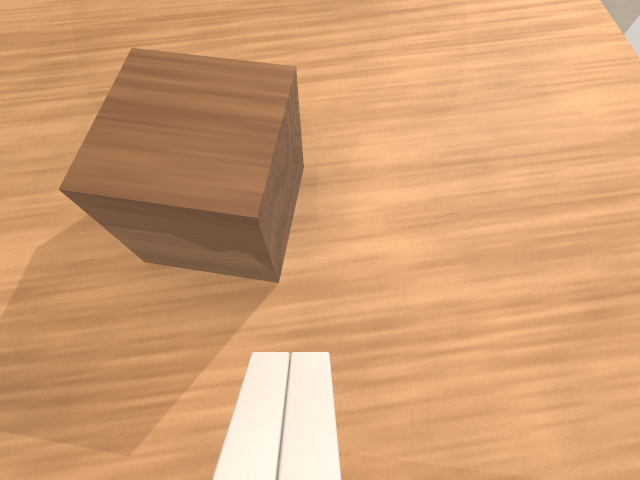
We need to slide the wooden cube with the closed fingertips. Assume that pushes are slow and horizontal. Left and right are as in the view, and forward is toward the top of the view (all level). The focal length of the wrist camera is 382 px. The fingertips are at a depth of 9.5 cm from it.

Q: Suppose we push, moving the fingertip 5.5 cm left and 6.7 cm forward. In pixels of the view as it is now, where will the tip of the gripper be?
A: [126, 165]

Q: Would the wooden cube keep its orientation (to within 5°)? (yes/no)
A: no

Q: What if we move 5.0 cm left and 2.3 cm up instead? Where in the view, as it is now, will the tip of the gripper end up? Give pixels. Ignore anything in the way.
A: [24, 384]

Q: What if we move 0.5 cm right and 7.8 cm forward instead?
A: [313, 137]

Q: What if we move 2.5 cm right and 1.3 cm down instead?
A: [383, 393]

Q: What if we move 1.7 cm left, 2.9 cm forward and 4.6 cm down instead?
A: [260, 317]

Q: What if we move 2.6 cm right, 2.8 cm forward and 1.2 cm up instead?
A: [396, 267]

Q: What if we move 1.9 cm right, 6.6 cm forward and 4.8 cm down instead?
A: [349, 232]
